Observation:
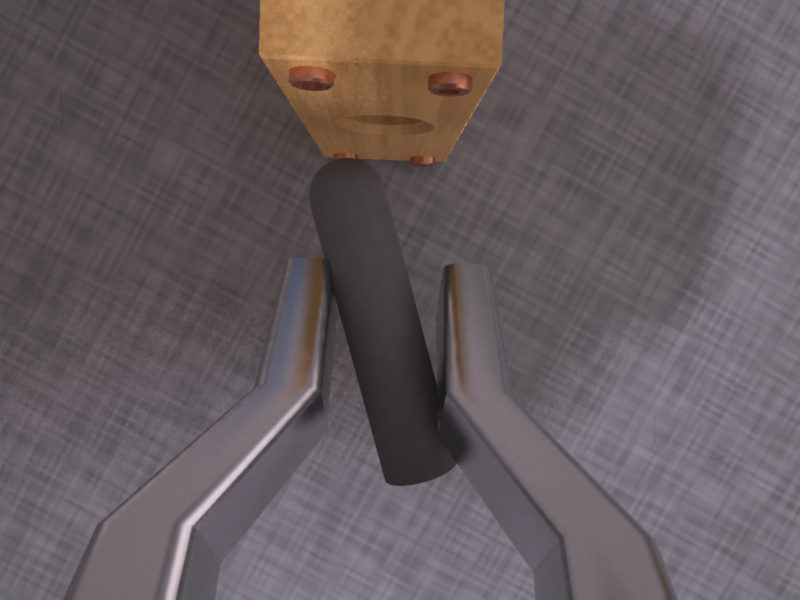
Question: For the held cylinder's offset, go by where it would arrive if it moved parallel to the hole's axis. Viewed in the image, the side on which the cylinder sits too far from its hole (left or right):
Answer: Left

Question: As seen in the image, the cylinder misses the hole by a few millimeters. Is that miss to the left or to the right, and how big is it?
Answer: To the left, 7.9 mm

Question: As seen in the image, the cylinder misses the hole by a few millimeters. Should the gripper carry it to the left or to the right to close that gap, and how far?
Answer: To the right, 7.9 mm

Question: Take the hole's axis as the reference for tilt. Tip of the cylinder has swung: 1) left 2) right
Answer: 1

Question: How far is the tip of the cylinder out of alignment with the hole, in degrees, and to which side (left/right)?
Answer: 16.9 degrees, left

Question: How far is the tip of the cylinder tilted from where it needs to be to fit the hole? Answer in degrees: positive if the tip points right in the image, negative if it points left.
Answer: -16.9°
